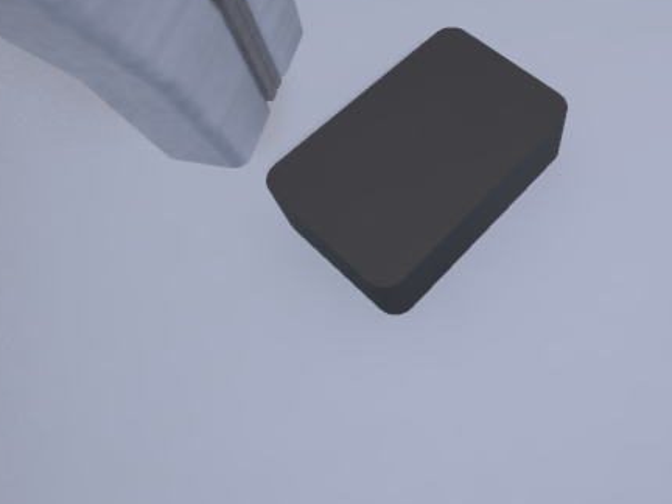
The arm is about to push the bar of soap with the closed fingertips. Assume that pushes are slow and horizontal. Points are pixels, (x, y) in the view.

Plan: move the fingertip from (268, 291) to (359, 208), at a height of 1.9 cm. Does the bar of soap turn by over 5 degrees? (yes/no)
no
